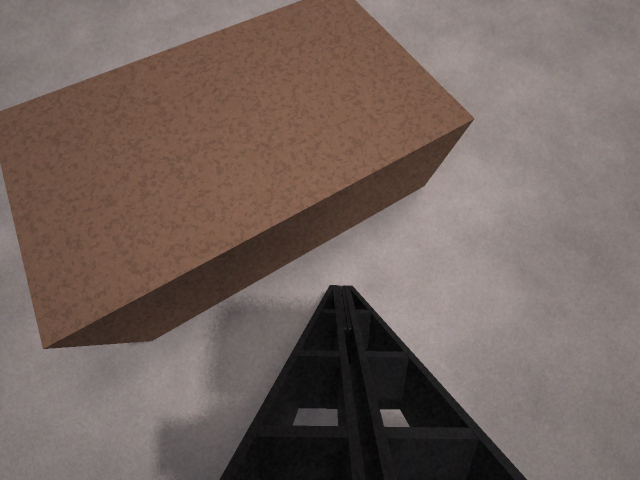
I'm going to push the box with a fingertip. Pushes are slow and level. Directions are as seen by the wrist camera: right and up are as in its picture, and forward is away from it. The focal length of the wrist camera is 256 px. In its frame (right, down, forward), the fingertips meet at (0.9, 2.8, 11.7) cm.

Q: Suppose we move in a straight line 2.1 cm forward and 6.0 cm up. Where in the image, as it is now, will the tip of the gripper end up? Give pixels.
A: (336, 179)

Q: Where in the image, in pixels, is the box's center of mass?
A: (249, 157)

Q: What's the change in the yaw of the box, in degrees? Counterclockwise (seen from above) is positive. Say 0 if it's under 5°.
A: 18

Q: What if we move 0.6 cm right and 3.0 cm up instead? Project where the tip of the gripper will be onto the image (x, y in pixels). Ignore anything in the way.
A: (353, 235)

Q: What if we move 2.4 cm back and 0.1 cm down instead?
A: (345, 319)

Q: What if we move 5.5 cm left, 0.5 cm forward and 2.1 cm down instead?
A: (224, 342)
